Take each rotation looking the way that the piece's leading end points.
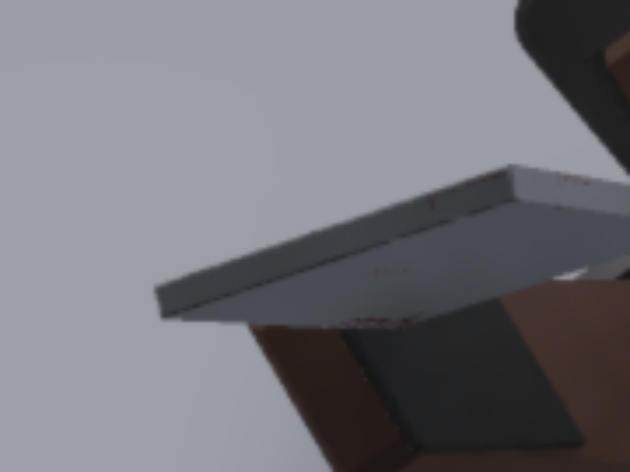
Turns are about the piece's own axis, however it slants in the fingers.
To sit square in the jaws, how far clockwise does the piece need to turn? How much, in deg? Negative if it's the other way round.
18.0

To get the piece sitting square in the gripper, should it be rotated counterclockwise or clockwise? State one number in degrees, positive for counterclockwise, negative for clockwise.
-18.0
